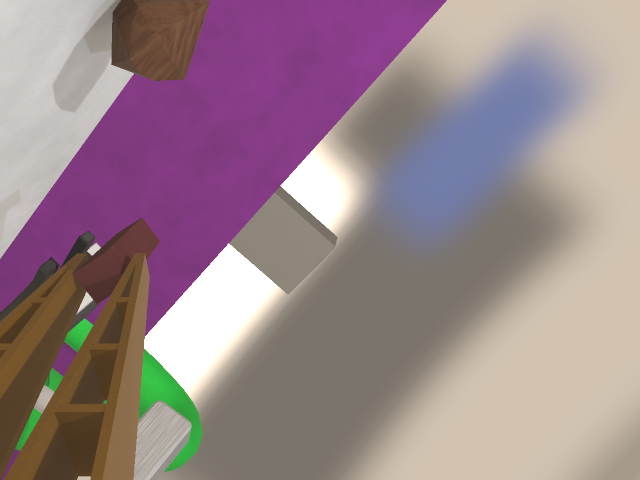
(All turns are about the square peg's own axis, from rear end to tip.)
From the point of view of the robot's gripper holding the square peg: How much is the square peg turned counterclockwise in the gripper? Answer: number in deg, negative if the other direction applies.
32
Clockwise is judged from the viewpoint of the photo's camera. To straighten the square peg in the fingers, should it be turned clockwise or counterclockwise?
clockwise
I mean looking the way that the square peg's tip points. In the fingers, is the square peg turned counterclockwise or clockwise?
counterclockwise
